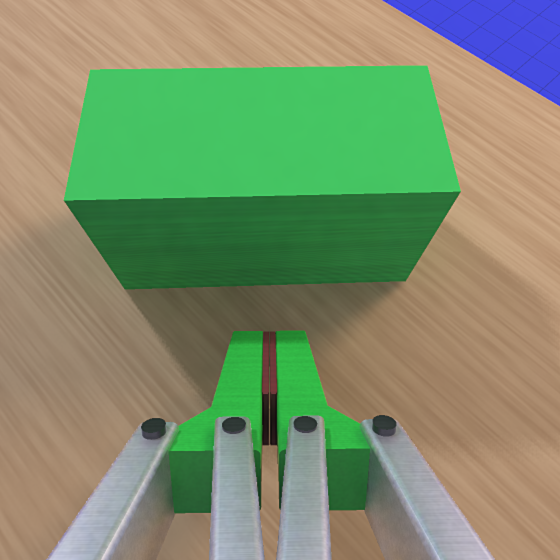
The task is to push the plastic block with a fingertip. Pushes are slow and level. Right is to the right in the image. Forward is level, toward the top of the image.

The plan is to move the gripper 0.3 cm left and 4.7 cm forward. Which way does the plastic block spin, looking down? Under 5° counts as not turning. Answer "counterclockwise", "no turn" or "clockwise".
no turn

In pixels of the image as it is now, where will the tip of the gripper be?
(262, 218)

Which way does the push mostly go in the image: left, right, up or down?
up

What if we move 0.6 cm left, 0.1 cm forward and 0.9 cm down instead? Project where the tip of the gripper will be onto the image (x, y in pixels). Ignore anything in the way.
(250, 359)

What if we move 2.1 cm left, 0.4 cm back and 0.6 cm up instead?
(194, 361)

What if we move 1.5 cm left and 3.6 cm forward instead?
(225, 248)

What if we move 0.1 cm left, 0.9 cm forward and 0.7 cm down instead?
(267, 331)
